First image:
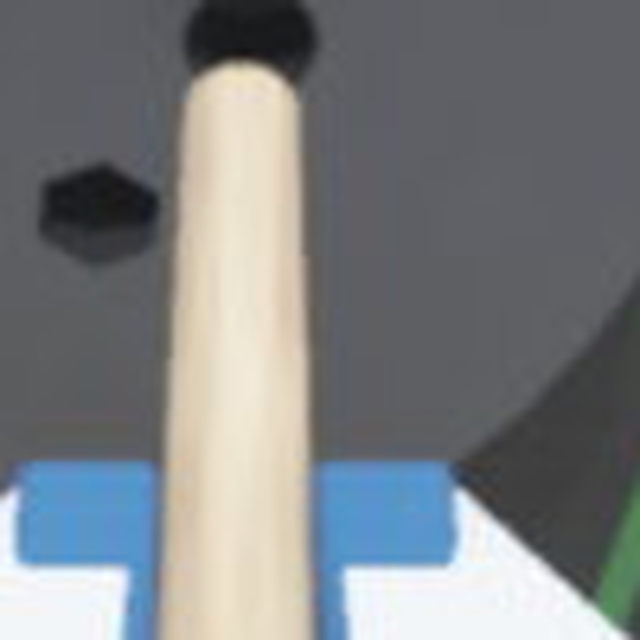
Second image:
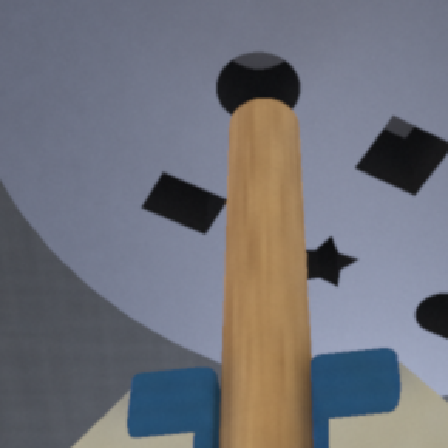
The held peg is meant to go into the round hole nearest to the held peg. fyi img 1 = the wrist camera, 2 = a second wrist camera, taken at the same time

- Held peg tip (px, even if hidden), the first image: (240, 106)
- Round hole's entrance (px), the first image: (250, 44)
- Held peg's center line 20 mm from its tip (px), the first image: (238, 319)
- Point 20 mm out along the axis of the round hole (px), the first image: (253, 235)
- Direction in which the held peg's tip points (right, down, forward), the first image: [0.01, -0.58, 0.81]
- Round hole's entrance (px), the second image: (258, 88)
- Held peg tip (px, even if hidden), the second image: (264, 123)
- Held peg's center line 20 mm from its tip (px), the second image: (265, 259)
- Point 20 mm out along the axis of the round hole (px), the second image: (257, 211)
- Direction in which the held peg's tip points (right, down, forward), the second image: [-0.01, -0.61, 0.79]
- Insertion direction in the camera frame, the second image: [0.00, -0.61, 0.79]
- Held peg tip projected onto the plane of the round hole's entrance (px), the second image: (264, 85)
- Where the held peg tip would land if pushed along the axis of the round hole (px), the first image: (240, 47)
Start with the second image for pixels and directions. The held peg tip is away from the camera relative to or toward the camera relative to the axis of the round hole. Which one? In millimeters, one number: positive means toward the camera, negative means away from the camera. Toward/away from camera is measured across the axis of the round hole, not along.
0.4
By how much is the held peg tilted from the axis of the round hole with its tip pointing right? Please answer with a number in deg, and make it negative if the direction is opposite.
0
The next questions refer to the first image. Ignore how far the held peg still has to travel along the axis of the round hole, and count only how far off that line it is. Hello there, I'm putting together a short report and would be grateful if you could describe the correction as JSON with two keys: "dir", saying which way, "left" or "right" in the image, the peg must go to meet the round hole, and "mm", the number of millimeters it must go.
{"dir": "right", "mm": 0.6}
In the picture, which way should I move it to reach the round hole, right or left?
right
